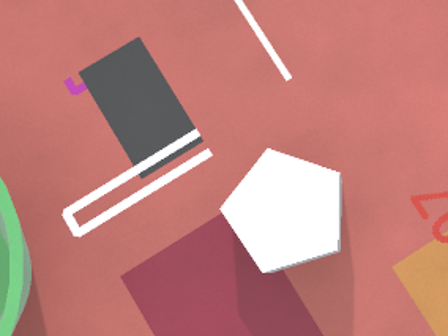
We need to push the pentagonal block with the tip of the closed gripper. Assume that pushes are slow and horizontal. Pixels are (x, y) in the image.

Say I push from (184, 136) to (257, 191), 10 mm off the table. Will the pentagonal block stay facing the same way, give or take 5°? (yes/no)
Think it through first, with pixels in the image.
In the image, it goes mostly right.
The center of mass is at (288, 212).
The push's line passes through the center of mass.
Pushing right, through the center of mass, slides it with almost no turn.
Answer: yes
